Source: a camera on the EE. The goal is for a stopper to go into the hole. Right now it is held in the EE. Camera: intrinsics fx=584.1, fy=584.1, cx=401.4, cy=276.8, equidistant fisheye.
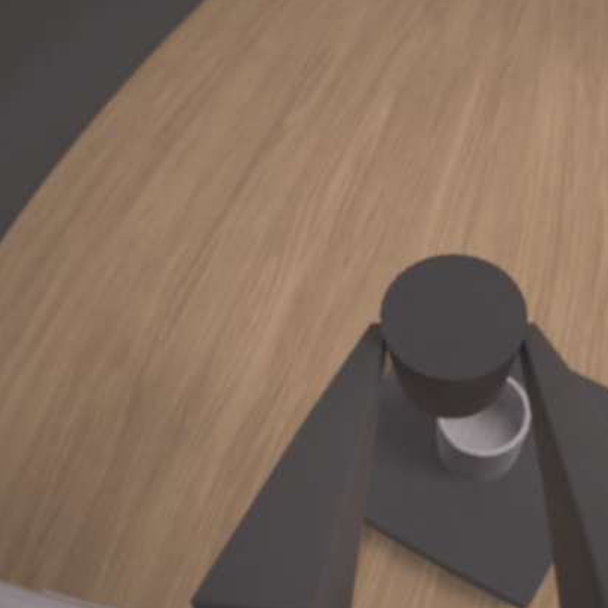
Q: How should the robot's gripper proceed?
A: Move the stopper 10.4 mm to the right and 15.6 mm further from the camera. Then guide it straight in.
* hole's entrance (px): [484, 411]
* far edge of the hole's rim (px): [488, 374]
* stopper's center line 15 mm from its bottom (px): [453, 336]
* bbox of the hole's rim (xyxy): [443, 374, 525, 450]
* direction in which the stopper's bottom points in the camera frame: [0.06, 0.58, 0.81]
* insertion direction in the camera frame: [0.06, 0.57, 0.82]
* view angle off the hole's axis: 22 degrees
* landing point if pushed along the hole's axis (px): [448, 450]
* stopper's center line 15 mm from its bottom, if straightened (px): [453, 336]
